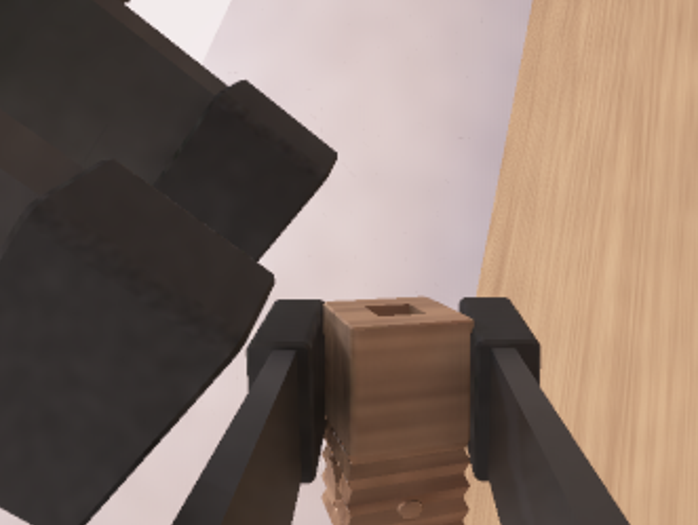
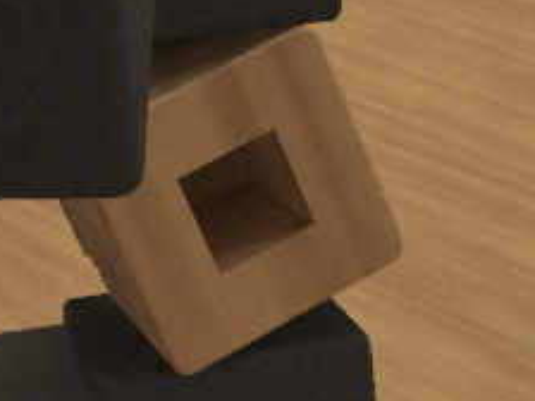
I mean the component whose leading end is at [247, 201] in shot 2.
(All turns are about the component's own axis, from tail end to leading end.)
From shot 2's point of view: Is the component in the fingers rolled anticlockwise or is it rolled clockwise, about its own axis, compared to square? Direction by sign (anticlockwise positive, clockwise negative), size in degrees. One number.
19

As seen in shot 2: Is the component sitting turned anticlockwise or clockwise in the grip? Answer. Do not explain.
Anticlockwise

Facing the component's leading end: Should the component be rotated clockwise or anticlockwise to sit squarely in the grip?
Clockwise

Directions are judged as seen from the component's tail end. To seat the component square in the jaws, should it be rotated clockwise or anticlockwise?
Anticlockwise
